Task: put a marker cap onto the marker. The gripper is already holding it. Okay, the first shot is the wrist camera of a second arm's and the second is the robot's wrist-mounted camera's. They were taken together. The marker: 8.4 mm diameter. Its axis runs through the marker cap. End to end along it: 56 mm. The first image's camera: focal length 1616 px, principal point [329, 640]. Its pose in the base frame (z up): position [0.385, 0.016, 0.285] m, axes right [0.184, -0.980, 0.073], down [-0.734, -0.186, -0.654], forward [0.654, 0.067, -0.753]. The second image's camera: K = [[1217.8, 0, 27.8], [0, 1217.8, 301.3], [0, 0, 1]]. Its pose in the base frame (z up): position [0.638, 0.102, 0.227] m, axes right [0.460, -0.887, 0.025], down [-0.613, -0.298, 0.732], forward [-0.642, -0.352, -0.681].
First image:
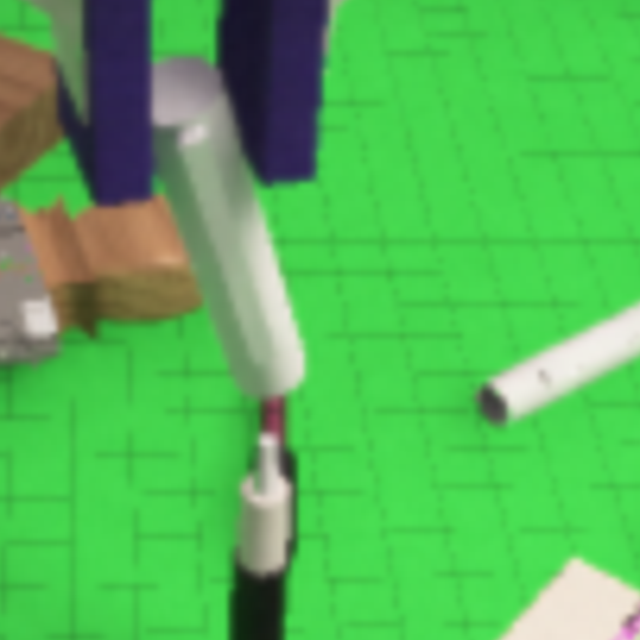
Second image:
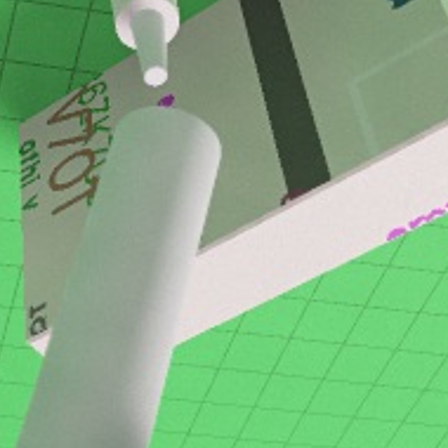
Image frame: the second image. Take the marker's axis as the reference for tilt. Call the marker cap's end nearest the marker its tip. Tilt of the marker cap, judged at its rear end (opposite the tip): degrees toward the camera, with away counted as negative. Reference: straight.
-5°

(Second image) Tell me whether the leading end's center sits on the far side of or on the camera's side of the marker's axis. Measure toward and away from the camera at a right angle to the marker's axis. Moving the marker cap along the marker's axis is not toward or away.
camera's side

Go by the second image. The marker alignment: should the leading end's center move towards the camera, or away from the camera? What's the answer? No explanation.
away

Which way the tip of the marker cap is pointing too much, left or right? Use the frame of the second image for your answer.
It points too much to the right.

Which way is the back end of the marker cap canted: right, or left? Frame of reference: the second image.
It's canted left.
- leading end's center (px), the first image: [268, 369]
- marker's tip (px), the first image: [268, 440]
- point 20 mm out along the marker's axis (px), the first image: [274, 339]
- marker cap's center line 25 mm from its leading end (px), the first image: [232, 259]
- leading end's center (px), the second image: [167, 143]
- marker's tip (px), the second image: [155, 76]
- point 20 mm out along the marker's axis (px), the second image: [174, 195]
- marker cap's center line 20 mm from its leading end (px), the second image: [125, 294]
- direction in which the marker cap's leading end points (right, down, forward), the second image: [0.27, -0.80, 0.54]
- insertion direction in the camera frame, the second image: [-0.02, -0.73, 0.68]
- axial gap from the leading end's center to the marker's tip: 13.3 mm
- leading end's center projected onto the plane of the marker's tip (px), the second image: [155, 67]
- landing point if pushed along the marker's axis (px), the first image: [265, 435]

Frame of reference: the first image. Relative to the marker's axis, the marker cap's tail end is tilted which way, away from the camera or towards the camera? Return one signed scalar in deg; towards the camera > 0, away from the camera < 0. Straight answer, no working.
14

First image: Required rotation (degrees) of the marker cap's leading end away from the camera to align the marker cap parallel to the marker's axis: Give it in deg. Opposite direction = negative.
-14
